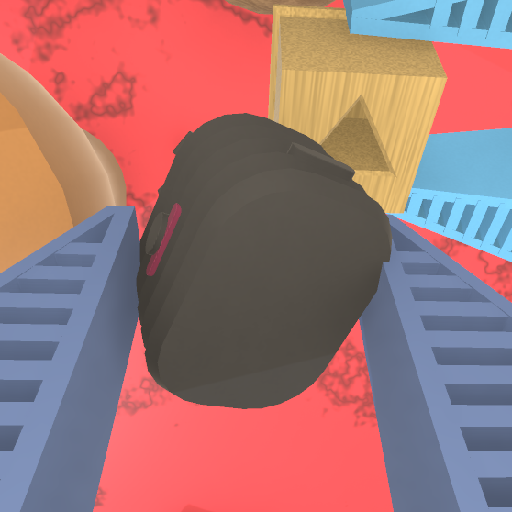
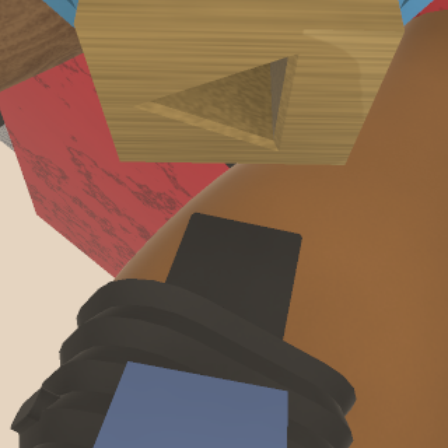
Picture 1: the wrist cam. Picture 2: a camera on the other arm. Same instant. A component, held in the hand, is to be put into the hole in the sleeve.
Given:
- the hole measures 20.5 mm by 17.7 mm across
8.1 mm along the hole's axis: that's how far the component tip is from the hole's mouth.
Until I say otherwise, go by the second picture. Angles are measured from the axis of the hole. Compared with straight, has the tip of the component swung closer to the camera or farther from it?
farther

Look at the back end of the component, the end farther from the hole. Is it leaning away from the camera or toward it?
Toward it

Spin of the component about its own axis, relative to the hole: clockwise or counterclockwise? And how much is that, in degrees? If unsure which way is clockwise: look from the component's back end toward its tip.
Clockwise, 27°

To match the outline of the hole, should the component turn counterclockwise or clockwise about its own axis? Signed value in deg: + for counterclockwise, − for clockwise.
27

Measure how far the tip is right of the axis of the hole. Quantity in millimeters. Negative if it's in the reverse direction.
1.4

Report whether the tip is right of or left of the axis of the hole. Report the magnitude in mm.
Right, 1.4 mm

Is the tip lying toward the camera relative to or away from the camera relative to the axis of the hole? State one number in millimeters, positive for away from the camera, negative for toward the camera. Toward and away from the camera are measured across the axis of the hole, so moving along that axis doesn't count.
30.2

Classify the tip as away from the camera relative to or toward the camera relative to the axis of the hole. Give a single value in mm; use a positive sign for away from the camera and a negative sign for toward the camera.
30.2

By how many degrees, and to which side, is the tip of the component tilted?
14° to the right

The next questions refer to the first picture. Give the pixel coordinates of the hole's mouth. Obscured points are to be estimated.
(350, 150)

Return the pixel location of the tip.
(209, 179)

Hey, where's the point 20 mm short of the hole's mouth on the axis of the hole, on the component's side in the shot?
(361, 213)

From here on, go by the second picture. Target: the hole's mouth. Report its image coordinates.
(236, 108)

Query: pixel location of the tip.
(246, 241)

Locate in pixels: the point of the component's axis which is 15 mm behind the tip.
(224, 319)

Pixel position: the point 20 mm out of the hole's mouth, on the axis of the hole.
(235, 254)

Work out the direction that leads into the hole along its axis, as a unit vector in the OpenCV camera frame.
[0.00, -0.86, 0.52]

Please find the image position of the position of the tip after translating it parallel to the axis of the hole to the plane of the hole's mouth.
(245, 198)

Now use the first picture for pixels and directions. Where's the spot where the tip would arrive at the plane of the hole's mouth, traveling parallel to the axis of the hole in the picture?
(212, 155)

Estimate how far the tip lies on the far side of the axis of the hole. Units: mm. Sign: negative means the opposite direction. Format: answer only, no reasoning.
0.1

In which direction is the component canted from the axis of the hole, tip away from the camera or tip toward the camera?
Away
